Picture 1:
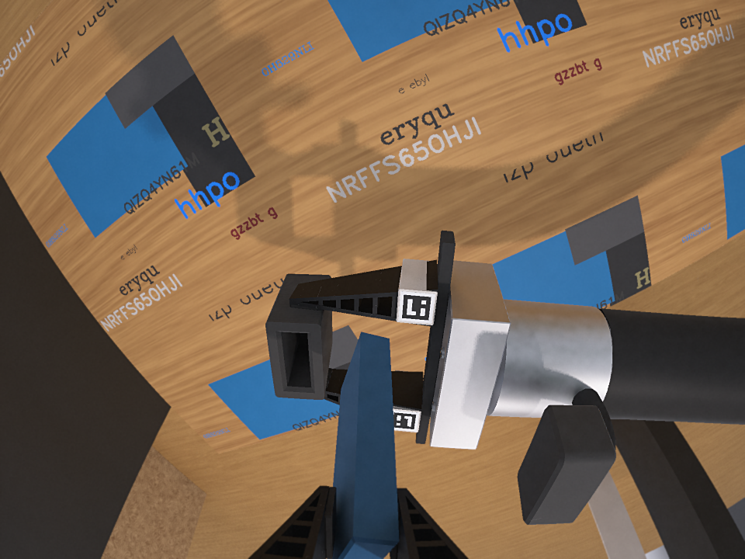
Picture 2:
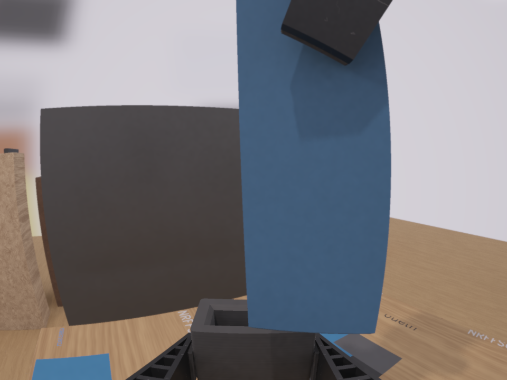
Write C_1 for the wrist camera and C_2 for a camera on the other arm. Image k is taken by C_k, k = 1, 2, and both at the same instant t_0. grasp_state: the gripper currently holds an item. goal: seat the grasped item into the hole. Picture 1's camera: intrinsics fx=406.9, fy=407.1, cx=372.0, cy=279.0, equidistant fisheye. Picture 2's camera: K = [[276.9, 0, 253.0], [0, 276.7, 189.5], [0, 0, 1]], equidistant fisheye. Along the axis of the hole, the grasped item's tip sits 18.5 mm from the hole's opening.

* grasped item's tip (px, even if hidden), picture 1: (364, 363)
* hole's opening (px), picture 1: (296, 363)
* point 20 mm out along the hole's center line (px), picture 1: (289, 390)
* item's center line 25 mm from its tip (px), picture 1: (362, 406)
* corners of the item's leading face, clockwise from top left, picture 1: (362, 332), (386, 338), (365, 391), (343, 386)
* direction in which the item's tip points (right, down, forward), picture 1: [0.00, -0.49, 0.87]
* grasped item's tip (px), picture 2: (312, 322)
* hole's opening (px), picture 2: (253, 314)
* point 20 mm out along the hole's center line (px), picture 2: (253, 272)
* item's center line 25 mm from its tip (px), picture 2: (316, 240)
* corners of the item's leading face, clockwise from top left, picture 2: (261, 309), (366, 314), (370, 333), (253, 327)
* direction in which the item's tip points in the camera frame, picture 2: [0.04, 0.99, 0.13]
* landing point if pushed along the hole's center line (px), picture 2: (306, 368)
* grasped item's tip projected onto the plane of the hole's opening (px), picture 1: (364, 339)
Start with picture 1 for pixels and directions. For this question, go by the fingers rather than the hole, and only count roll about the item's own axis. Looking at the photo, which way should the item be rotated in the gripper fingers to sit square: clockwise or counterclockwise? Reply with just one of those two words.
counterclockwise
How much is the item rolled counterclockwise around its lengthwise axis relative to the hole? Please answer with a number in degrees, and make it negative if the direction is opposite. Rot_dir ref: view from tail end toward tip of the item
-15
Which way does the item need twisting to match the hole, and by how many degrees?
Counterclockwise, 15°
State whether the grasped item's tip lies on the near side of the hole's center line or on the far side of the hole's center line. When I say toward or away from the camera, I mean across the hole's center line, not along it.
near side
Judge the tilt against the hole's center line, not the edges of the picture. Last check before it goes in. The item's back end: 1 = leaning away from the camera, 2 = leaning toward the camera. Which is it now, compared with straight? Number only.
1
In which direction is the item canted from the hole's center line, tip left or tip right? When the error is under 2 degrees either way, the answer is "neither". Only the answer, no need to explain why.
neither
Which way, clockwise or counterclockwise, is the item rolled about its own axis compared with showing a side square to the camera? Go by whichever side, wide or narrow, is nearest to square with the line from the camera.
clockwise
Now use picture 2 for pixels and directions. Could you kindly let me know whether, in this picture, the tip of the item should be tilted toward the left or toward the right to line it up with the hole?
The tip should be tilted toward the left.
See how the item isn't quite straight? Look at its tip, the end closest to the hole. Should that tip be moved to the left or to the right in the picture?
Left
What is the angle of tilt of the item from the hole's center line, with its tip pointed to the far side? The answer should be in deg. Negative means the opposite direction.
0
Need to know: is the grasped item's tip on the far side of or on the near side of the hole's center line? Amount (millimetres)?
31.9 mm to the near side
